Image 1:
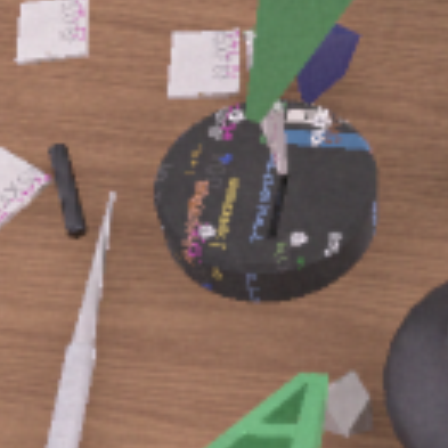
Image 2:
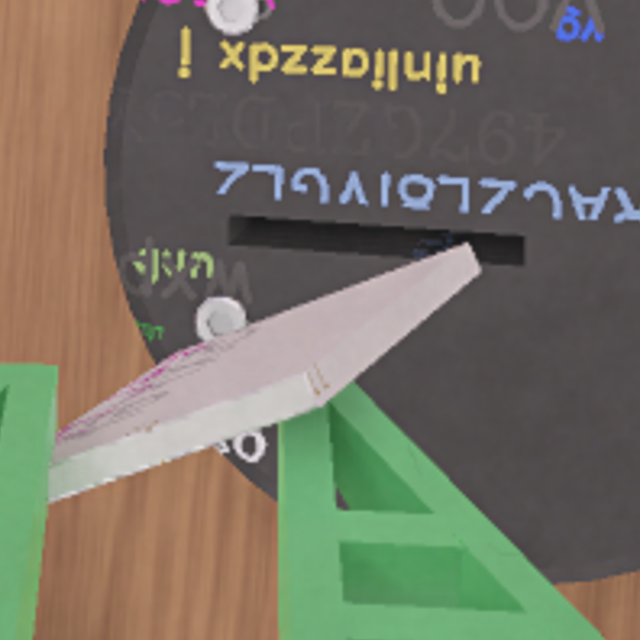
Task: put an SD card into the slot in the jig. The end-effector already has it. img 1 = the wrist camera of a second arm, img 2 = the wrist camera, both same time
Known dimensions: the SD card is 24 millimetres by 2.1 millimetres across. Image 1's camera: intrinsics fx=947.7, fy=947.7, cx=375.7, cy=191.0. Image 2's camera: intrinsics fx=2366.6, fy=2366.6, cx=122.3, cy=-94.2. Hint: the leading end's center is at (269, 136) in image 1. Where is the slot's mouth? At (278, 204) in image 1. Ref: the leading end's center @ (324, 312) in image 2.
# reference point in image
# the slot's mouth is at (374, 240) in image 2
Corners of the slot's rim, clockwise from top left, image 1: (280, 171), (289, 172), (275, 238), (267, 237)
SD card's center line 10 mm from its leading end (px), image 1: (267, 117)
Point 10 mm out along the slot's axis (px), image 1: (275, 182)
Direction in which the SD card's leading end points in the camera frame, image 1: [-0.05, 0.44, 0.90]
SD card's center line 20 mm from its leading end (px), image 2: (214, 394)
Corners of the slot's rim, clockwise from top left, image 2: (228, 214), (525, 235), (524, 266), (227, 244)
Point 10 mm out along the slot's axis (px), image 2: (359, 261)
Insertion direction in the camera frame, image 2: [0.22, -0.03, 0.97]
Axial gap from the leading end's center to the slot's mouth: 29 mm
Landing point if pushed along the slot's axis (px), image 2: (374, 242)
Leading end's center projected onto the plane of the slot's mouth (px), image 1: (279, 204)
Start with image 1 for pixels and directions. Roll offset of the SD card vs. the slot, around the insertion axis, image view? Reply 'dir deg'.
ccw 26.3
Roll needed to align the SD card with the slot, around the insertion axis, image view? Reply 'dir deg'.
cw 26.3
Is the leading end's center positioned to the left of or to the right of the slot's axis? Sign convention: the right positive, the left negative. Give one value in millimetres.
0
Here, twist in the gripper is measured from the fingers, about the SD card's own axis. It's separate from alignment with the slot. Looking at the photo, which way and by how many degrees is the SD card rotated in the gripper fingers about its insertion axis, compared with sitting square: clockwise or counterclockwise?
counterclockwise, 28.1°
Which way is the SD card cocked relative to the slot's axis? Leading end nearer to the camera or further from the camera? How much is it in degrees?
Further, 12.6 deg
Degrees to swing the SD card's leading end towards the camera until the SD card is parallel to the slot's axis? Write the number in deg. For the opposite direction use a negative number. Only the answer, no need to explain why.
12.6
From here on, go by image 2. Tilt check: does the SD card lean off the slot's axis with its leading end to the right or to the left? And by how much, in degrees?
Right, 12.0 deg
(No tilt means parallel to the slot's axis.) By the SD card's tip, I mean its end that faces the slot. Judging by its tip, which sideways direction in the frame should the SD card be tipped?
Left
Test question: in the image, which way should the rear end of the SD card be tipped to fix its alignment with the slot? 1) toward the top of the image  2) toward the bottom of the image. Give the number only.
1
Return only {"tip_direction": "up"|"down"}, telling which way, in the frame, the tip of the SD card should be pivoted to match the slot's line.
{"tip_direction": "down"}
